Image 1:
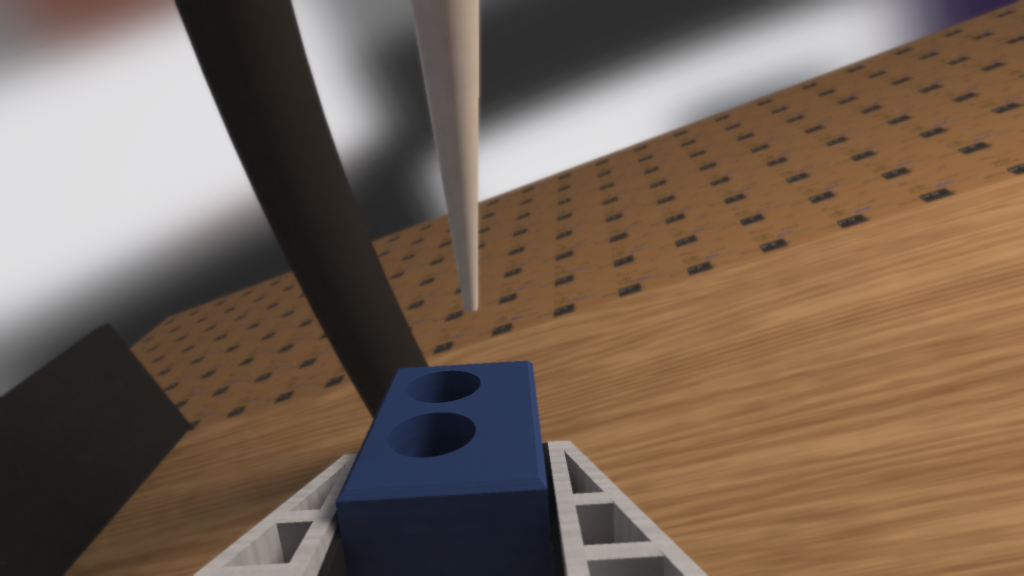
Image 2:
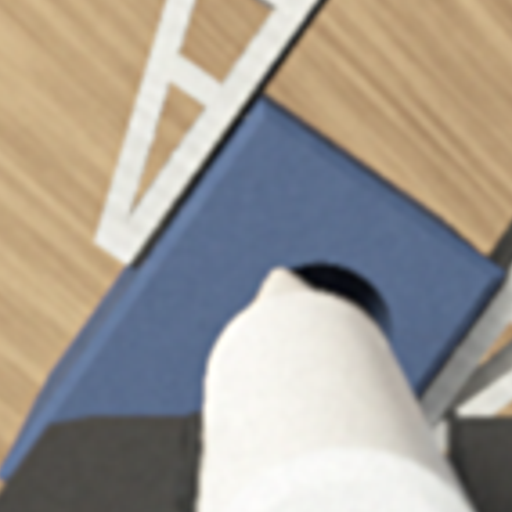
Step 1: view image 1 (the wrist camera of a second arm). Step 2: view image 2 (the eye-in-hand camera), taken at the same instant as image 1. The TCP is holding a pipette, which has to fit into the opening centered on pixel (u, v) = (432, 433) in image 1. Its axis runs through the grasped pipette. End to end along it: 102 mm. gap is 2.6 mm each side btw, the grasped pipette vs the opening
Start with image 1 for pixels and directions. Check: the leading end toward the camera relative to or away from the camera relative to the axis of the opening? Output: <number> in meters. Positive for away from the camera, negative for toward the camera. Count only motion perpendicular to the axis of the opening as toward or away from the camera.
-0.0059
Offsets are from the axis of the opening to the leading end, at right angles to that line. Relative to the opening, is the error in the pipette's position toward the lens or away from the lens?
Toward the lens
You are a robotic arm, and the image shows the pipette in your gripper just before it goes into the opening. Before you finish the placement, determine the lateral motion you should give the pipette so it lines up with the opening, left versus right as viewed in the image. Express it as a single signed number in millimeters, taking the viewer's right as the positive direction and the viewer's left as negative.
-8.6 mm
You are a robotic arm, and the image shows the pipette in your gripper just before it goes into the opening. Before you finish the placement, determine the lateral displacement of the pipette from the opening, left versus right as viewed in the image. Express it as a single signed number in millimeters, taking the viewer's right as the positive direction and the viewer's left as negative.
+8.6 mm
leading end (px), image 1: [471, 309]
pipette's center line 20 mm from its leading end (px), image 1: [460, 184]
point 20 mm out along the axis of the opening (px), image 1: [420, 328]
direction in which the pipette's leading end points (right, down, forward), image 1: [0.06, 0.96, 0.26]
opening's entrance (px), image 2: [319, 335]
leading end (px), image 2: [280, 280]
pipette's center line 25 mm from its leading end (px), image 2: [289, 321]
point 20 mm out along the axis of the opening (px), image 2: [329, 368]
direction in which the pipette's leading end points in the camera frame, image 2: [-0.06, -0.07, 1.00]
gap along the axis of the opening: 0.0243 m
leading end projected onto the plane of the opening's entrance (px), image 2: [274, 250]
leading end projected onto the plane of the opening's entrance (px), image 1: [482, 443]
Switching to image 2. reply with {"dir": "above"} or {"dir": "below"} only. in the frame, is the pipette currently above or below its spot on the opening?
{"dir": "above"}
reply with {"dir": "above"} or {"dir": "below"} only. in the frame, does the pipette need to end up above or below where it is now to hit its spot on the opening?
{"dir": "below"}
